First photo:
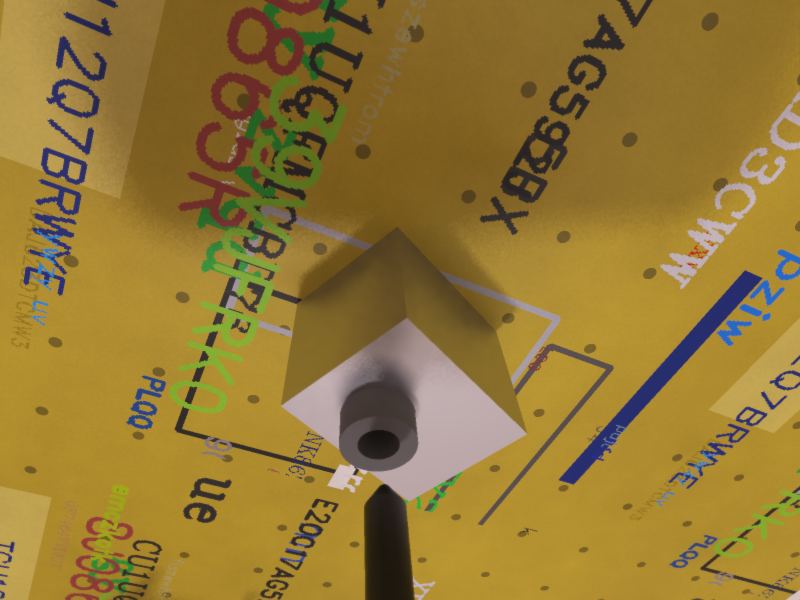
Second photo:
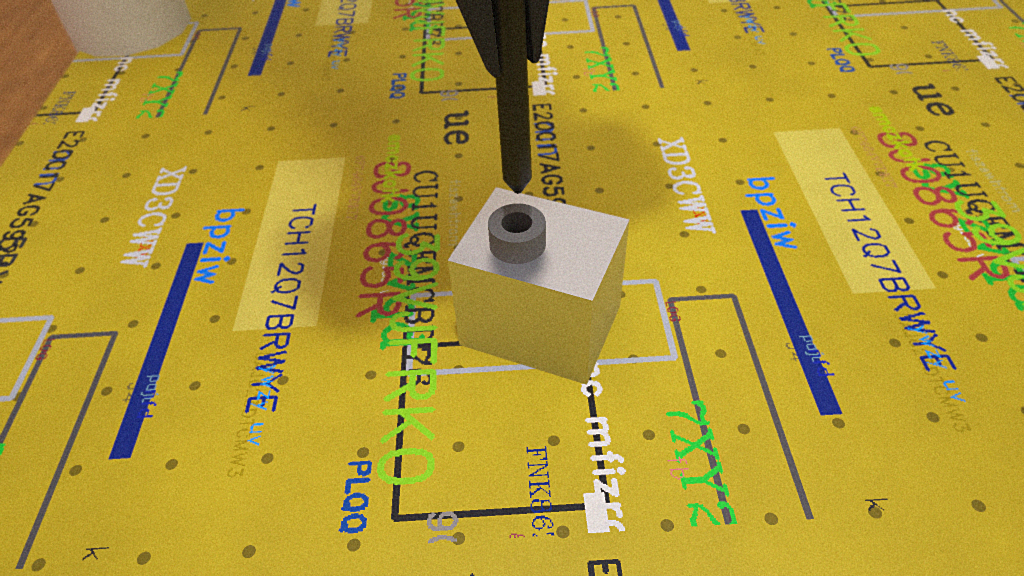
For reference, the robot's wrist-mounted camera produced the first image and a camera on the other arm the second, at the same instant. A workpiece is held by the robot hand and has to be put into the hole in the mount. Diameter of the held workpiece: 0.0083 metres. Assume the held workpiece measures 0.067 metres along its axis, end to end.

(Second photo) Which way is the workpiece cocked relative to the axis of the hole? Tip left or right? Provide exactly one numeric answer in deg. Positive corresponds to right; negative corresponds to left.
1

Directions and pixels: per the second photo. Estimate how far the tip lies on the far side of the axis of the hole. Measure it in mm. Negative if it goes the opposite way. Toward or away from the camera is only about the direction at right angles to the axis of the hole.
0.4

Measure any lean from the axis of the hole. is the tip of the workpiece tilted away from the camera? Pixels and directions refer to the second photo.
no

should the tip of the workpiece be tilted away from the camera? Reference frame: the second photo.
yes
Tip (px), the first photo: [384, 488]
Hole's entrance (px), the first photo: [378, 444]
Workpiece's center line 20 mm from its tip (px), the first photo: [388, 577]
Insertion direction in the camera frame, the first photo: [-0.05, -0.56, 0.83]
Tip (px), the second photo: [518, 191]
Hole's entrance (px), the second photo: [516, 222]
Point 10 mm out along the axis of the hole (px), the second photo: [515, 196]
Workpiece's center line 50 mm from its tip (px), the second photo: [508, 21]
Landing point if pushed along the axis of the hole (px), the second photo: [519, 221]
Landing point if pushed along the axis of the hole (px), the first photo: [382, 444]
